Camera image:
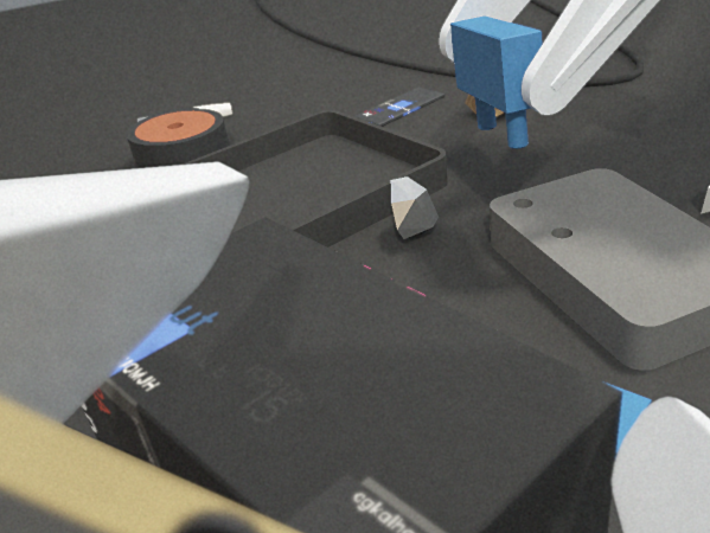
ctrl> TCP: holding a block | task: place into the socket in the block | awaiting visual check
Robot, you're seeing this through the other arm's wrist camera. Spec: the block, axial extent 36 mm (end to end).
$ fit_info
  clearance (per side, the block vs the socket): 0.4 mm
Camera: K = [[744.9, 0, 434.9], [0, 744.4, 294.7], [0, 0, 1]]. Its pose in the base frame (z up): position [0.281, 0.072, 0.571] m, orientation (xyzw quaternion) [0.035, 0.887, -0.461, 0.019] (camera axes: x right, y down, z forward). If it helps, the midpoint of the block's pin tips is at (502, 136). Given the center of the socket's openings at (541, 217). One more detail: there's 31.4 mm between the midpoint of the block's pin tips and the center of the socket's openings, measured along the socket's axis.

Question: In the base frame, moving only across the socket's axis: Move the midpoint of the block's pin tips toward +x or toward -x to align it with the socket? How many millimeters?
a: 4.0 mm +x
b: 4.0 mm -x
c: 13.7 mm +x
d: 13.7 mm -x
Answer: d
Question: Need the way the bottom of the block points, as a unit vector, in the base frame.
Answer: [-0.06, 0.11, -0.99]
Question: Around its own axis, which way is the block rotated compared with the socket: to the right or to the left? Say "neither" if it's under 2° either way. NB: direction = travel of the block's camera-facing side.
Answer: left
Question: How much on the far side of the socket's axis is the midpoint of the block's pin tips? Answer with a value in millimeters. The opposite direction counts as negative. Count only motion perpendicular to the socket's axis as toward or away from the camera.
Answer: 1.0
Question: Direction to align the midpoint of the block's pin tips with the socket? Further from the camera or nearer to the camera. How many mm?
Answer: 1.0 mm nearer
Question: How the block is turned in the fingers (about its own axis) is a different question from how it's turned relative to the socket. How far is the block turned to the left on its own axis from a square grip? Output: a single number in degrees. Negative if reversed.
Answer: 10
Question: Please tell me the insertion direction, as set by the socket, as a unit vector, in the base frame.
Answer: [0.00, 0.00, -1.00]
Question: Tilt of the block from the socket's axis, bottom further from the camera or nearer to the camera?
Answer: nearer
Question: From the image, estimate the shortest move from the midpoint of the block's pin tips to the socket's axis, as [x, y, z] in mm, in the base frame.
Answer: [-13.7, 2.9, 0.0]
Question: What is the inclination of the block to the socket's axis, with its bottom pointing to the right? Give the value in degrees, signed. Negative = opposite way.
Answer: 4
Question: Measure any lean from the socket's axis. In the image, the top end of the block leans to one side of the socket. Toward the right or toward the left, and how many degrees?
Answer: Toward the left, 4°
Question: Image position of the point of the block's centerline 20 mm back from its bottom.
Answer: (496, 78)
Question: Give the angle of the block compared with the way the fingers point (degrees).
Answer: 47
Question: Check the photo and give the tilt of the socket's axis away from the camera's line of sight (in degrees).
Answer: 61
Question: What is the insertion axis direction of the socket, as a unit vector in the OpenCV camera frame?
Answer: [0.06, 0.82, 0.57]
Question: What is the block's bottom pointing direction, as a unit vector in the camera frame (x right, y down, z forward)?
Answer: [0.13, 0.87, 0.48]
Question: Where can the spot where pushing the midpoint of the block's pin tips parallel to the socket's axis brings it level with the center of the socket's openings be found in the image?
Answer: (503, 216)
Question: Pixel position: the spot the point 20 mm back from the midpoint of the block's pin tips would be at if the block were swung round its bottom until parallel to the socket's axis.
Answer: (501, 79)
